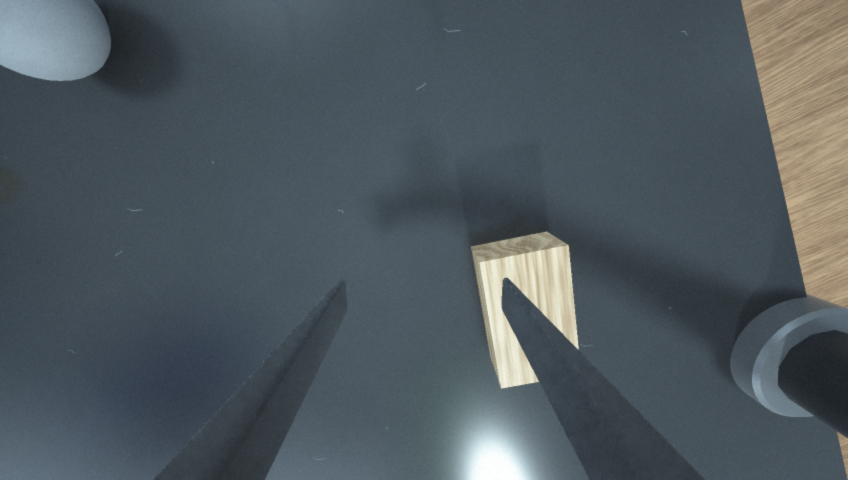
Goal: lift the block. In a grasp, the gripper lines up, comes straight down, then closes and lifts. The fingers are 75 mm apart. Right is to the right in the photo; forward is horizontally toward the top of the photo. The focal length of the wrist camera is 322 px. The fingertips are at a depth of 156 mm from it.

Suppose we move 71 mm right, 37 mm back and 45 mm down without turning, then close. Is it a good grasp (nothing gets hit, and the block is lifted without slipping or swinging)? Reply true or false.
true
